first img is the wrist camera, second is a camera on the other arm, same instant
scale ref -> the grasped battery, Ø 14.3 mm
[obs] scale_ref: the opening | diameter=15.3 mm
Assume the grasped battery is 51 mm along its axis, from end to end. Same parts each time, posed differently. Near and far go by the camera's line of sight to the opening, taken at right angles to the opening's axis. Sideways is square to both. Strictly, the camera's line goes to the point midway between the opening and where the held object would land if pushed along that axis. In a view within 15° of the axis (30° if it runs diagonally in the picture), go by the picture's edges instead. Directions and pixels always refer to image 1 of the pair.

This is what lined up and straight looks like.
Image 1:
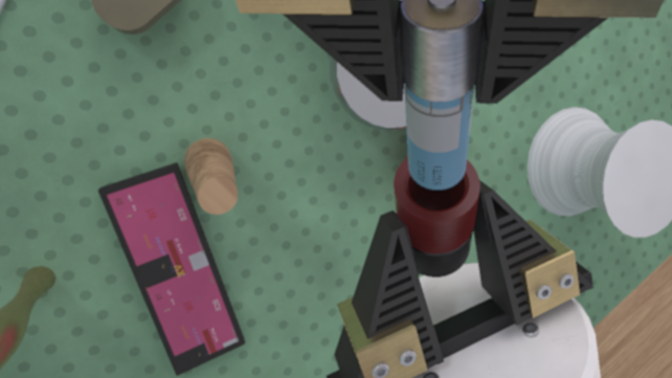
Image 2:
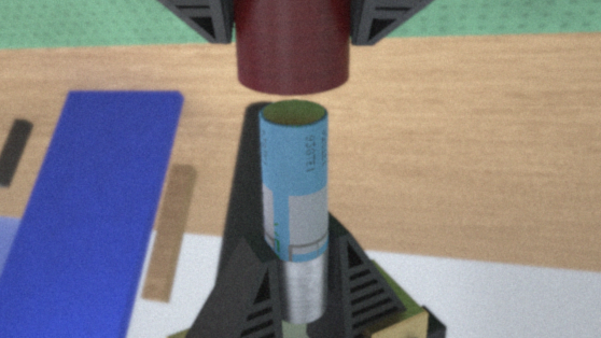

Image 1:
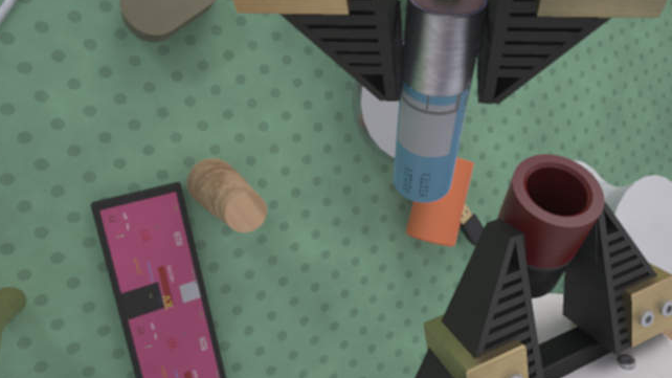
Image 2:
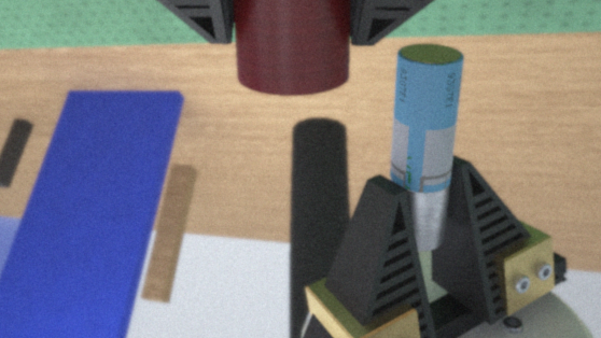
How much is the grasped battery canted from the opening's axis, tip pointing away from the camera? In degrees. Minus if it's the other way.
-2
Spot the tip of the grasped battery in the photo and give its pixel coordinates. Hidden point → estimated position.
(422, 180)
